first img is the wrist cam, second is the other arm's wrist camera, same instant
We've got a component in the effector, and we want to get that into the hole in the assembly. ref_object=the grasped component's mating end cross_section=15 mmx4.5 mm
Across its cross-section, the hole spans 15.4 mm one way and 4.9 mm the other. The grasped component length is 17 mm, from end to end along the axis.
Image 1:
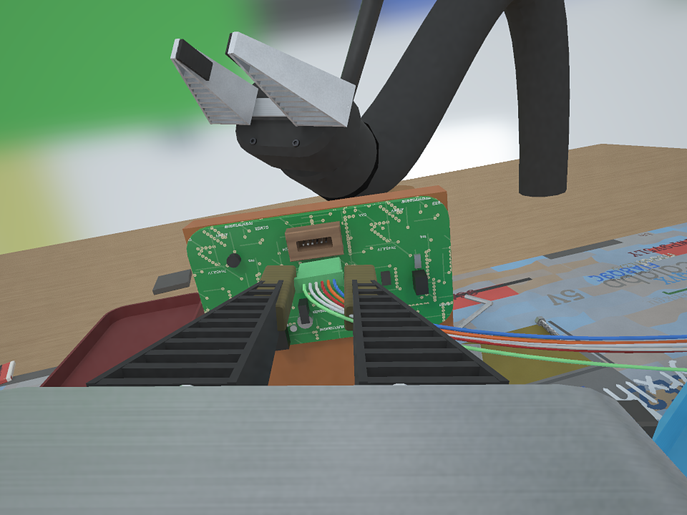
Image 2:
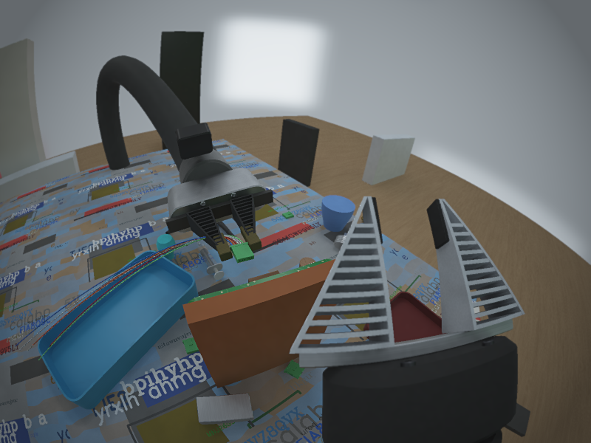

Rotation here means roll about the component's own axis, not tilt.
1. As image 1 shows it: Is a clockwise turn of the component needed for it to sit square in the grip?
Yes
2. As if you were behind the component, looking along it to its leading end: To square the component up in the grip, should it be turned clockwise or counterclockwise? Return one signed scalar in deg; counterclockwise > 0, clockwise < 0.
-9
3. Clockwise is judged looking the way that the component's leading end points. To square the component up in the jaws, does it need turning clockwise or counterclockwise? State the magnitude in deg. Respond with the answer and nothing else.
Clockwise, 9°
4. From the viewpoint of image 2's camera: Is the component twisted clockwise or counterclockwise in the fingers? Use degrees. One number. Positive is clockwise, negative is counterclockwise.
+9
